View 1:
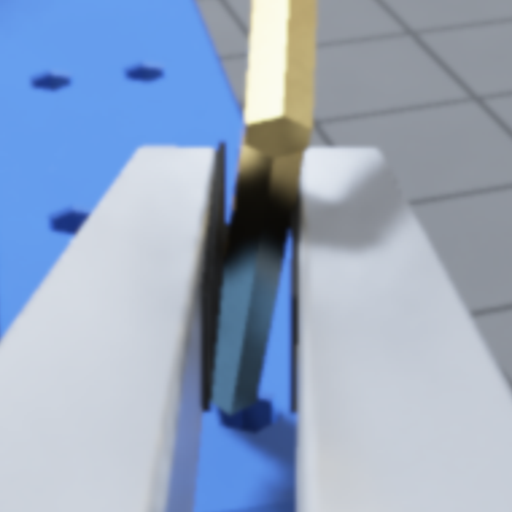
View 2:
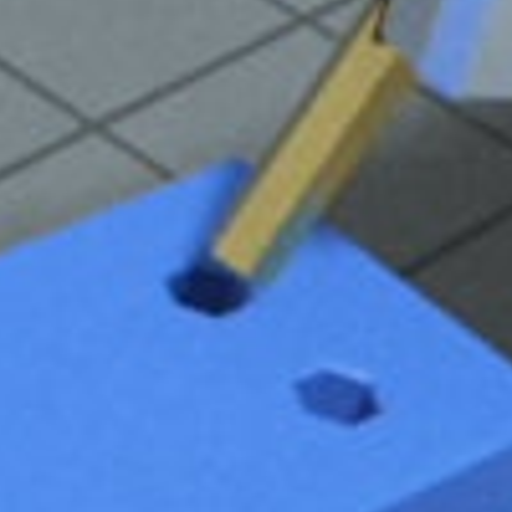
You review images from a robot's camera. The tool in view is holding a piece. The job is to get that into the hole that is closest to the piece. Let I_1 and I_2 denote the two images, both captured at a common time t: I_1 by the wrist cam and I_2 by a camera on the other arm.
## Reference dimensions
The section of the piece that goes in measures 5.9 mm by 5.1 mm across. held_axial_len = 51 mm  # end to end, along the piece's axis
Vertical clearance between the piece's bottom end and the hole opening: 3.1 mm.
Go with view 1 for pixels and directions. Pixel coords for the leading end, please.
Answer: [231, 387]

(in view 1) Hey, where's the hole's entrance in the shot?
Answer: [248, 410]

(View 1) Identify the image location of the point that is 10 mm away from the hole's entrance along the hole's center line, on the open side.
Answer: [247, 320]

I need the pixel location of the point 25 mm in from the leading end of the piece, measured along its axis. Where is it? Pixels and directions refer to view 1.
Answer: [254, 255]

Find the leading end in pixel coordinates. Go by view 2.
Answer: [235, 266]

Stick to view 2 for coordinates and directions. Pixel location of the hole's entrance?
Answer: [206, 287]

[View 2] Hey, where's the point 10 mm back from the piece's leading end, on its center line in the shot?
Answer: [313, 152]

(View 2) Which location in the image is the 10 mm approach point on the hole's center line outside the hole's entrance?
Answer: [237, 181]

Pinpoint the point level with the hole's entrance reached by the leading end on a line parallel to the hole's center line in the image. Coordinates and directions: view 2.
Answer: [225, 298]

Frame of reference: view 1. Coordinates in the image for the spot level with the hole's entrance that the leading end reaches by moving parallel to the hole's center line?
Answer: [232, 414]

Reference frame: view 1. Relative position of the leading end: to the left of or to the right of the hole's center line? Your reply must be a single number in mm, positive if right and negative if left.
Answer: -2

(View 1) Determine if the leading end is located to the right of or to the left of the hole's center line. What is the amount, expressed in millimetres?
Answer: 2 mm left

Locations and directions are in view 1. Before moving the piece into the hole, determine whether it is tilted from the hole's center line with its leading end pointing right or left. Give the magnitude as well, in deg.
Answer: 5° left

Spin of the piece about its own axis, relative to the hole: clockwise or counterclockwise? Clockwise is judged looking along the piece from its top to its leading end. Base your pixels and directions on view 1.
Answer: Clockwise

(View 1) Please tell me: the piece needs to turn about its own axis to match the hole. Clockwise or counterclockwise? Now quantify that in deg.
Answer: 13° counterclockwise

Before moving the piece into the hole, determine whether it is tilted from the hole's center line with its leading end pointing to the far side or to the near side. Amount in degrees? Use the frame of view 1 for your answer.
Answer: 29° to the far side

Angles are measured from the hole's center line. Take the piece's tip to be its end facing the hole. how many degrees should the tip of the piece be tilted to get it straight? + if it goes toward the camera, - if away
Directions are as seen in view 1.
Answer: +29°

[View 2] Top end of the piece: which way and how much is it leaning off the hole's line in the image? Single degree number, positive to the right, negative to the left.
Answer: 17°
